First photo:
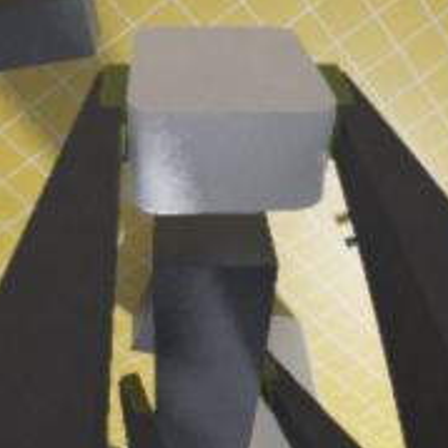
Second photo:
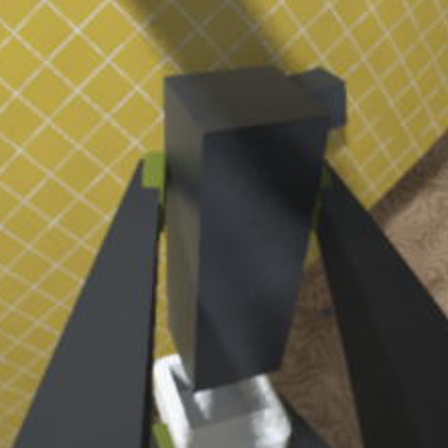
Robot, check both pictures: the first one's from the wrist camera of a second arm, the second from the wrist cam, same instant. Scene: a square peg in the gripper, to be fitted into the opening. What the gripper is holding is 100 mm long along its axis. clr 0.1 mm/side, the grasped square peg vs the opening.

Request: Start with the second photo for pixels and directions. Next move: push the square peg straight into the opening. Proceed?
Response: Yes. It's lined up and straight, so guide it straight in.

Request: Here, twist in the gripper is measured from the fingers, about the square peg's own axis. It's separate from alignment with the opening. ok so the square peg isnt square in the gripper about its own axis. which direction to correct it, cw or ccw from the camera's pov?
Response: cw

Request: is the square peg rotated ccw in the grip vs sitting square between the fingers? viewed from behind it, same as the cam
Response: yes
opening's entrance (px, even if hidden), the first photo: (216, 148)
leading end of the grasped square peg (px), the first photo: (212, 229)
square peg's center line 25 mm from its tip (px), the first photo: (208, 295)
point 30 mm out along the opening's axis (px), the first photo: (211, 240)
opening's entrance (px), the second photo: (217, 386)
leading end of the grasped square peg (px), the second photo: (222, 347)
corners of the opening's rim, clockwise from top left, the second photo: (167, 364), (241, 346), (270, 407), (190, 430)
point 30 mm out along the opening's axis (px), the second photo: (222, 341)
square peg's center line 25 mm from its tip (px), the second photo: (226, 302)
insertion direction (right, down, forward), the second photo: [0.01, 0.87, 0.50]
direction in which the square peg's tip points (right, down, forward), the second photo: [0.01, 0.87, 0.50]
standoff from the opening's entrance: 26.1 mm
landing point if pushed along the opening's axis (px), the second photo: (217, 386)
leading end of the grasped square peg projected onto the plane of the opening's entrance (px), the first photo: (216, 148)

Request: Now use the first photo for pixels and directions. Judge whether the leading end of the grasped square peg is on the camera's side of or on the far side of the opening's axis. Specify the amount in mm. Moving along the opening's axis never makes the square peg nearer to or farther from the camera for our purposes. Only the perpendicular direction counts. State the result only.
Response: 0.0 mm

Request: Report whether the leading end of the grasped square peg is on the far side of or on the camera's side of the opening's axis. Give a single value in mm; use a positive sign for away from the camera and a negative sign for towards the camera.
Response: 0.0

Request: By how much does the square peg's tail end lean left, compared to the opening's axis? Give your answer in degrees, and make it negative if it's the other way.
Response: 0
